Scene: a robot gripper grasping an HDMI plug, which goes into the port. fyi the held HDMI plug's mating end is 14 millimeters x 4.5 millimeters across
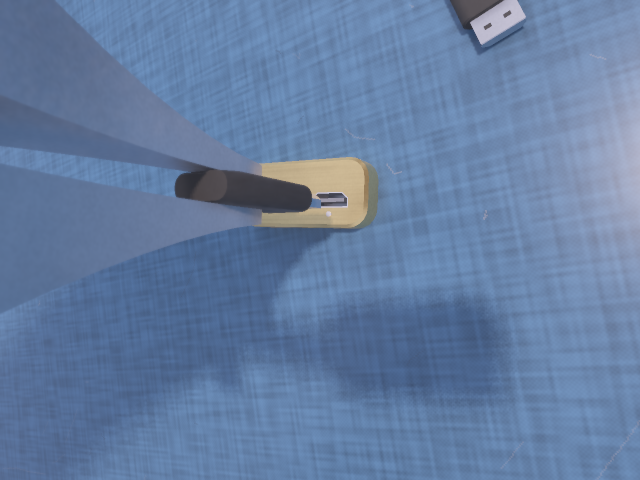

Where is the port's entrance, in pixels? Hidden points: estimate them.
[329, 199]

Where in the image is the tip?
[301, 202]

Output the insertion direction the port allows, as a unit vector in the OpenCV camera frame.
[0.51, 0.01, 0.86]

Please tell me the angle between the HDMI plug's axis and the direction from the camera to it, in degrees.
32.3°

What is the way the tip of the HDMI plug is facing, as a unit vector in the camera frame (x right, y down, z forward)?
[0.51, 0.01, 0.86]

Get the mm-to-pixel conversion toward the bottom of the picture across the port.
2.7

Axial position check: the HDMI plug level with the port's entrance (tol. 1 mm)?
No

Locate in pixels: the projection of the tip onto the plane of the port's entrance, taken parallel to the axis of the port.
[337, 207]

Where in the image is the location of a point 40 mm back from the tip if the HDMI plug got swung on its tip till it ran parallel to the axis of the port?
[214, 188]

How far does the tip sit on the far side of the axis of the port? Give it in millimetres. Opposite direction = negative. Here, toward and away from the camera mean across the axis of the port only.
-3.9

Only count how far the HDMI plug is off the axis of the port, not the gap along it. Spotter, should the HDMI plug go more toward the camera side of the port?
No

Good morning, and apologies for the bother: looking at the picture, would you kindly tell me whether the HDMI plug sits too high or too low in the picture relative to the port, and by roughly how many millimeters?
Too low, by 2.4 mm

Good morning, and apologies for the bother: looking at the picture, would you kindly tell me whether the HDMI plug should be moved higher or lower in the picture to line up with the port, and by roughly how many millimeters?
Higher, by 2.4 mm

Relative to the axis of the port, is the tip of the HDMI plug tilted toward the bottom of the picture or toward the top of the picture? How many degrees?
Up, 0.1°

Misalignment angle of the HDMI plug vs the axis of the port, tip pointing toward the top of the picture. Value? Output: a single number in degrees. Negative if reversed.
0.1

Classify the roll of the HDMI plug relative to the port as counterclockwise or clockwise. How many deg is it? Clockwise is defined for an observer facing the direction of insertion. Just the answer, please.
Counterclockwise, 1.6°
